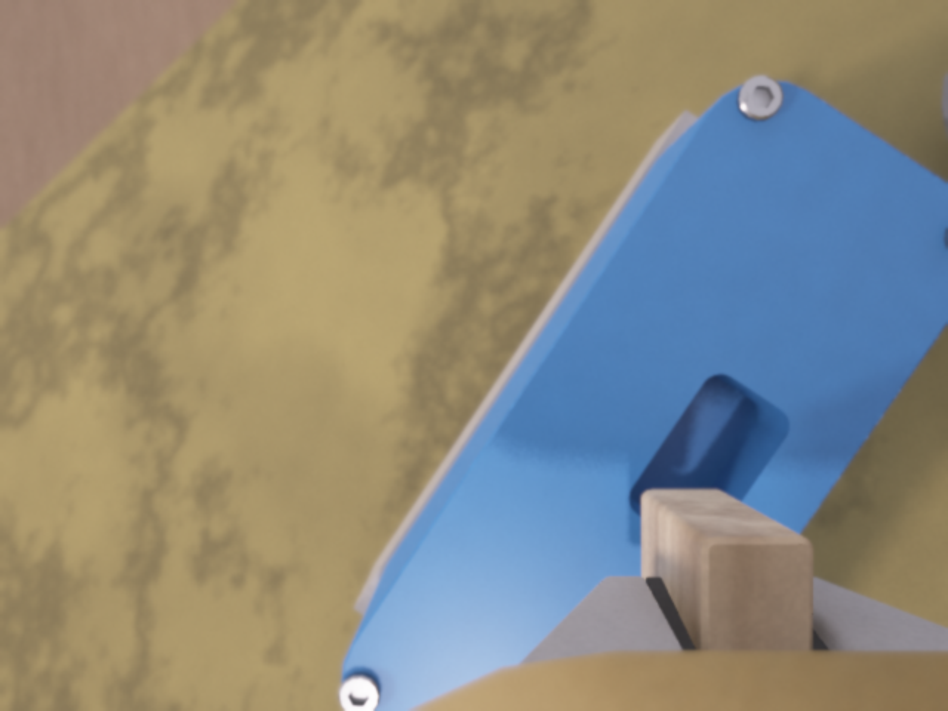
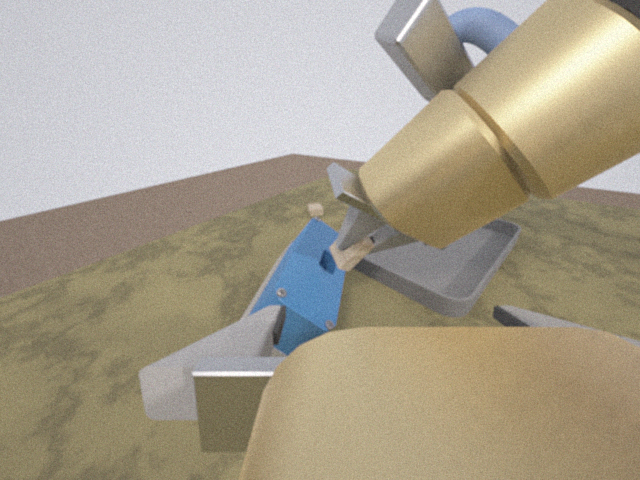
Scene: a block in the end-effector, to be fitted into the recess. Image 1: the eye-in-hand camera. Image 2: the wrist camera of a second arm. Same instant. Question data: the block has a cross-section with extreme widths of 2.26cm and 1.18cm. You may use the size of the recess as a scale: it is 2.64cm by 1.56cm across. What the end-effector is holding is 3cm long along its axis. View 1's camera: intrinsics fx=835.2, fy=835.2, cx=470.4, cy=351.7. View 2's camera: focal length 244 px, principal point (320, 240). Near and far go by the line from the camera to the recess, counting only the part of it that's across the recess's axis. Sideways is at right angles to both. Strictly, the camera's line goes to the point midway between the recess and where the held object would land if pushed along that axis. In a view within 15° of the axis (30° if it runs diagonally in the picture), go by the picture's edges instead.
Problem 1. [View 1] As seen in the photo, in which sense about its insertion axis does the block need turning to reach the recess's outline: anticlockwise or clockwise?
clockwise
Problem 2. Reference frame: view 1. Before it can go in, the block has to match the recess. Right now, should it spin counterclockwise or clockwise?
clockwise
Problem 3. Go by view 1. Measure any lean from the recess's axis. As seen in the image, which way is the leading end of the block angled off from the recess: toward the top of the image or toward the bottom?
bottom
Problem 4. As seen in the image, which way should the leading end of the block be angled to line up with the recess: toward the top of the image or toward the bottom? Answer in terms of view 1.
top
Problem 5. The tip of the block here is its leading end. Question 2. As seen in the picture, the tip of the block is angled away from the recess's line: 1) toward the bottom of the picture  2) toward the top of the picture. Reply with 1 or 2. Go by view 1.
1
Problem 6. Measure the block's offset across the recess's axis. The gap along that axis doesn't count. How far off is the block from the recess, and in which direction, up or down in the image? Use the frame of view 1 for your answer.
12.1 mm down
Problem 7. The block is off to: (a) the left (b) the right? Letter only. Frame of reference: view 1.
a
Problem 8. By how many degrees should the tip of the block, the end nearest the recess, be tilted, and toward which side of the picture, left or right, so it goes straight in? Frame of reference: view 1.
3° to the right
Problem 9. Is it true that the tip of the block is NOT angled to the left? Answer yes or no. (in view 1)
no
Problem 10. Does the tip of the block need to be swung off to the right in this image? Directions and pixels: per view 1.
Yes.
